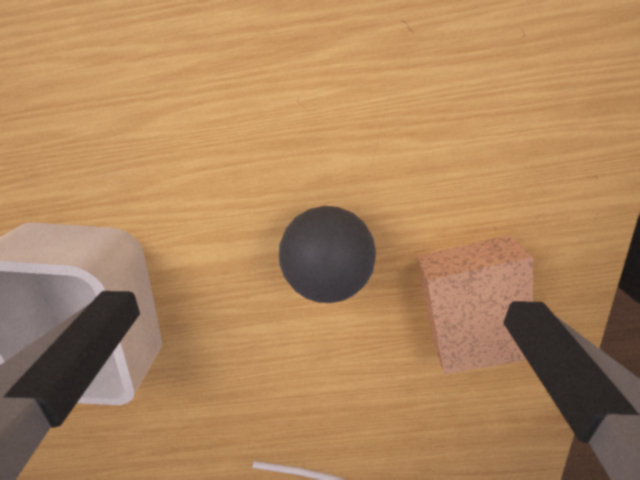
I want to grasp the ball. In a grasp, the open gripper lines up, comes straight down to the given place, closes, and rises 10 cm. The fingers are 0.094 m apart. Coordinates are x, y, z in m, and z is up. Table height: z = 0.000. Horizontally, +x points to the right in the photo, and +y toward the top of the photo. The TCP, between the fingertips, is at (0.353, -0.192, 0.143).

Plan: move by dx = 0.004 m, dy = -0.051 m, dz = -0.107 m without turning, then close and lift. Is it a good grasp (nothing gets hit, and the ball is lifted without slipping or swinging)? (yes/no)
yes

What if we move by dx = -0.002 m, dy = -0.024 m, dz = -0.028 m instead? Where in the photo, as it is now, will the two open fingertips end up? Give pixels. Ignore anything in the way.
(186, 305) and (446, 312)

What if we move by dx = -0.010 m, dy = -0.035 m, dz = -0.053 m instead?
(192, 288) and (406, 294)

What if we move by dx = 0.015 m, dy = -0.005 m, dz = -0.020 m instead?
(221, 273) and (521, 281)

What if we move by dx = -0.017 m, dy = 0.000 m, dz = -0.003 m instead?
(82, 294) and (436, 303)
